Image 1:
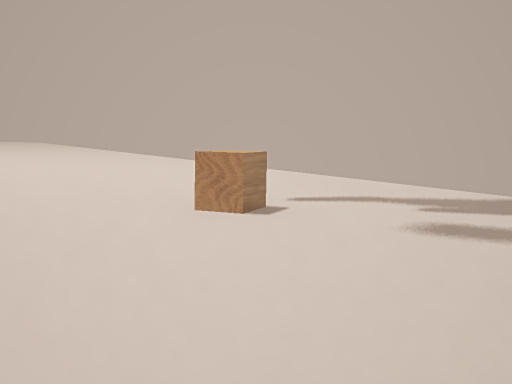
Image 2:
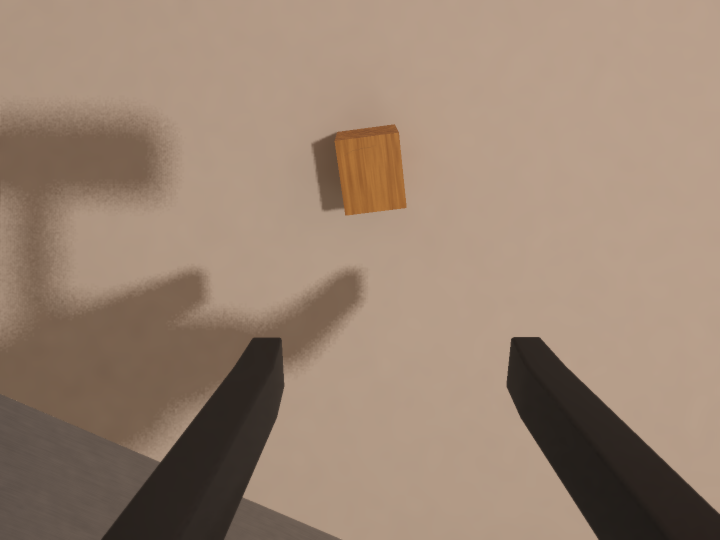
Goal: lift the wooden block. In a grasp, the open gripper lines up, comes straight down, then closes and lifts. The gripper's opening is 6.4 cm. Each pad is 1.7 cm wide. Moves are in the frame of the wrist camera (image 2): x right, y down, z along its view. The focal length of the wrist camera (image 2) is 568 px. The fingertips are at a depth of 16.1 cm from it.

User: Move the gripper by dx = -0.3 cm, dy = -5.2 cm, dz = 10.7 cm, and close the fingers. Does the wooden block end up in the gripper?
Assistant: No.
